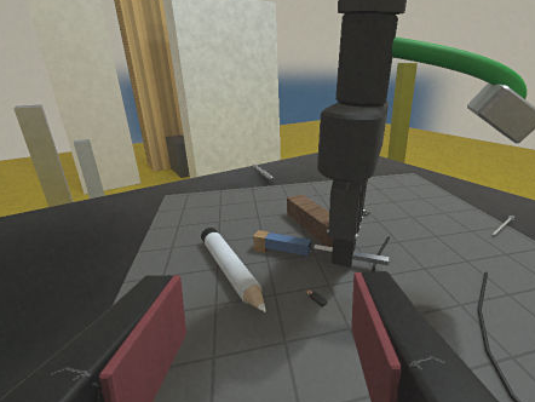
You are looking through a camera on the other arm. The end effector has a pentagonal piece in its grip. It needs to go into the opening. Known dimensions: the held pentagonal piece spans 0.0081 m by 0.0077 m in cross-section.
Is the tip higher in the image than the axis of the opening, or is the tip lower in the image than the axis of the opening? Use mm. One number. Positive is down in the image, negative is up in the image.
0
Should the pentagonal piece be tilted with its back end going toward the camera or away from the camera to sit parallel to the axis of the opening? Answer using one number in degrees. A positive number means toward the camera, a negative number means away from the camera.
0
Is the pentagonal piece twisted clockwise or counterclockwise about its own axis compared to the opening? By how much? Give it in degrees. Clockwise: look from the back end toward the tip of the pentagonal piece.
Hard to tell from this view: somewhere between 30° clockwise and 40° counterclockwise. A closer look or another angle would help.
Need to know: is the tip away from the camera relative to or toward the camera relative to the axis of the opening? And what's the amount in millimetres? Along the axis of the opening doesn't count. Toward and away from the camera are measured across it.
Hard to tell from this view: probably between 16 mm toward and 6 mm away. A closer look or another angle would help.
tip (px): (314, 248)
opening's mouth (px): (309, 247)
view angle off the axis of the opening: 76°
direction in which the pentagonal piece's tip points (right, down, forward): [-0.95, -0.11, 0.28]
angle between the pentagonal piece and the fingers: 87°
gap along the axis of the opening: 5 mm
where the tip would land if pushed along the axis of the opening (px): (309, 247)
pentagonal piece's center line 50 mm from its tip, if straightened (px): (363, 257)
